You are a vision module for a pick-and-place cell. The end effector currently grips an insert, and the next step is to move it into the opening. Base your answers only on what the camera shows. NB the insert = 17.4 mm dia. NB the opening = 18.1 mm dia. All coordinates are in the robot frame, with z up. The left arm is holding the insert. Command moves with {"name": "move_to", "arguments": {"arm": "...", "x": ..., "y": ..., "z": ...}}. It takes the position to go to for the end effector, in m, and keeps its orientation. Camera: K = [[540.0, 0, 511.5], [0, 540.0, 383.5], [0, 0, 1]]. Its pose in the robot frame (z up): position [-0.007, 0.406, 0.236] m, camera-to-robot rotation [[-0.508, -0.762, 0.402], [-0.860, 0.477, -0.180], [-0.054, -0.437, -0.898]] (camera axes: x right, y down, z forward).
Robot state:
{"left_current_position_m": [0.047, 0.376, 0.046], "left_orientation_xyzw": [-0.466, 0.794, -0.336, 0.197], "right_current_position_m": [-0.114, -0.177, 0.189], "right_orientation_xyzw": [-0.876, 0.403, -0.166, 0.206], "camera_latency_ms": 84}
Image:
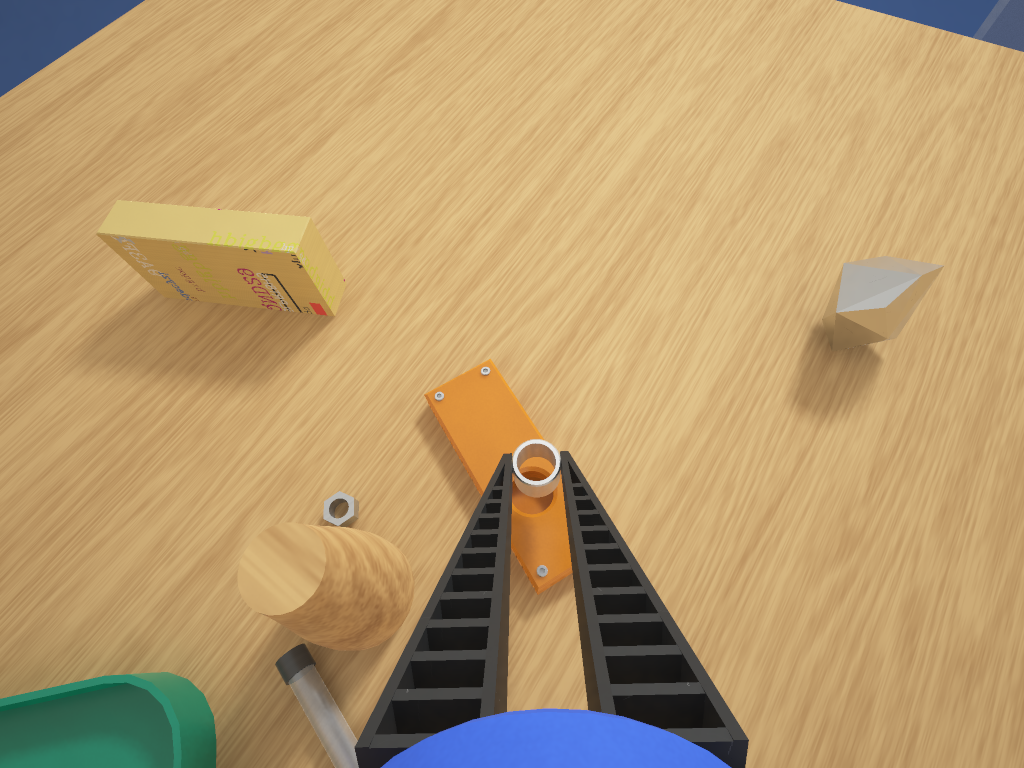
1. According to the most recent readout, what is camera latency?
84 ms
